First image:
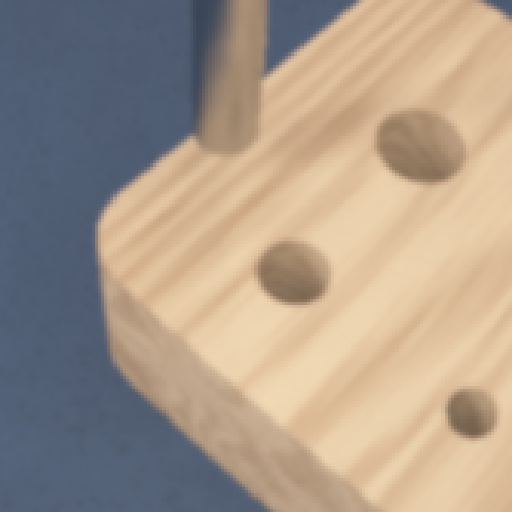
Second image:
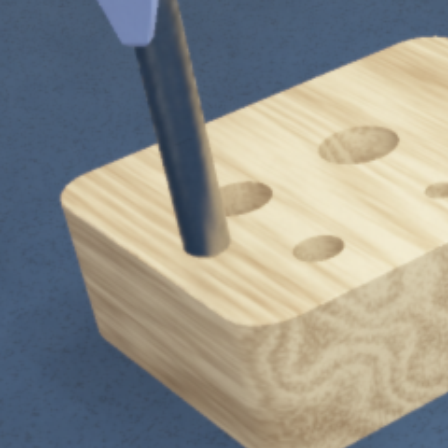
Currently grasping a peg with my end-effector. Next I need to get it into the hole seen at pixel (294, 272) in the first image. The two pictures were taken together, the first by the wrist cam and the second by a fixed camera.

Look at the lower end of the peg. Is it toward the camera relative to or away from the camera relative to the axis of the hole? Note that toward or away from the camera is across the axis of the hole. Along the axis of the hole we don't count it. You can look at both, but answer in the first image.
Away
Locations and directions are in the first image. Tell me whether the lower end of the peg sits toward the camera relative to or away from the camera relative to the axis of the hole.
Away
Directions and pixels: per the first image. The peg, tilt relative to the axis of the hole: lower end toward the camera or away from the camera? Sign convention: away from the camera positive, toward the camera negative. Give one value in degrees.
+2
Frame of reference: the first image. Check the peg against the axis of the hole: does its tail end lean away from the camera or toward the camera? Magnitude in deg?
Toward, 2 degrees
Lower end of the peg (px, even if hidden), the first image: [225, 135]
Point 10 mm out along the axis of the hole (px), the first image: [302, 234]
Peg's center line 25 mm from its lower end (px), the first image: [228, 17]
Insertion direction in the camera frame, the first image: [0.01, 0.67, 0.74]
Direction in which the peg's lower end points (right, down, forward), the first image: [0.04, 0.65, 0.76]
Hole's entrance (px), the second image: [318, 248]
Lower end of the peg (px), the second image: [208, 249]
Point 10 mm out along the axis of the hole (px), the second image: [310, 207]
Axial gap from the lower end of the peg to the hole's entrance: 6.4 mm
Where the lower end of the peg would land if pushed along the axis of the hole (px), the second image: [214, 275]
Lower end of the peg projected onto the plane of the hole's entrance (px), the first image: [223, 161]
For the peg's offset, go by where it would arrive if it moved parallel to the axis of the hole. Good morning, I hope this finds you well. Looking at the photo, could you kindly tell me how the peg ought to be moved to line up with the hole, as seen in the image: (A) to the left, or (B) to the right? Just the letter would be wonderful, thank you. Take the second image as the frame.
B
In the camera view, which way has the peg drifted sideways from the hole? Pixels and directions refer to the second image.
To the left
